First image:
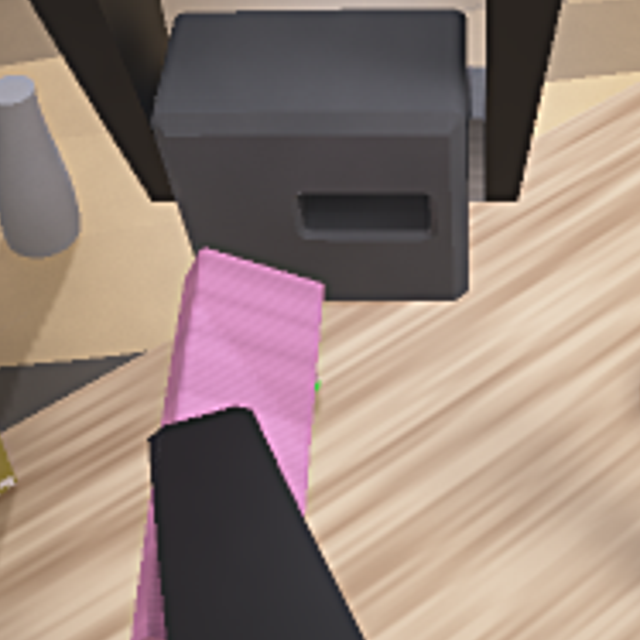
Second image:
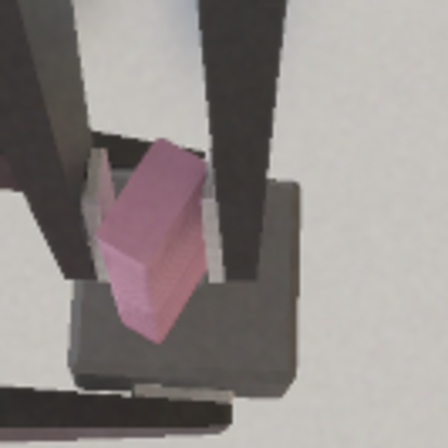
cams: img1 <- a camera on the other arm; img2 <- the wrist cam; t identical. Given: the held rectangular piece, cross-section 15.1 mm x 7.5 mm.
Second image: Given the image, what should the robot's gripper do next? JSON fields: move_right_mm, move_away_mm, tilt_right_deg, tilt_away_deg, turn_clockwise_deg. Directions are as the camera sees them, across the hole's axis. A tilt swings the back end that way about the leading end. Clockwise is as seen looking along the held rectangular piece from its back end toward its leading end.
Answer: {"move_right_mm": 1.6, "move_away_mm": 12.2, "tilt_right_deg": 3, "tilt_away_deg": 0, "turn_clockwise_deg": -28}

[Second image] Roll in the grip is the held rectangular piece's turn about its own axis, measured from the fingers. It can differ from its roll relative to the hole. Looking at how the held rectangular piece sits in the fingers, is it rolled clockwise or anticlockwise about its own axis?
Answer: clockwise
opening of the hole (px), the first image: (364, 217)
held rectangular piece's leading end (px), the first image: (253, 283)
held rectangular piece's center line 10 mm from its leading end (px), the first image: (244, 356)
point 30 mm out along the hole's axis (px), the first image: (350, 444)
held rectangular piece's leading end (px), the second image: (164, 292)
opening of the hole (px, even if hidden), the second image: (178, 238)
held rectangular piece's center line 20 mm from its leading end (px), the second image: (159, 257)
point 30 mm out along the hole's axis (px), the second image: (183, 178)
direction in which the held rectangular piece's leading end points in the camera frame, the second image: [-0.11, 0.26, 0.96]
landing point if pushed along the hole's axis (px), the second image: (163, 308)
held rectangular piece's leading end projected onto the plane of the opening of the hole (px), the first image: (263, 208)
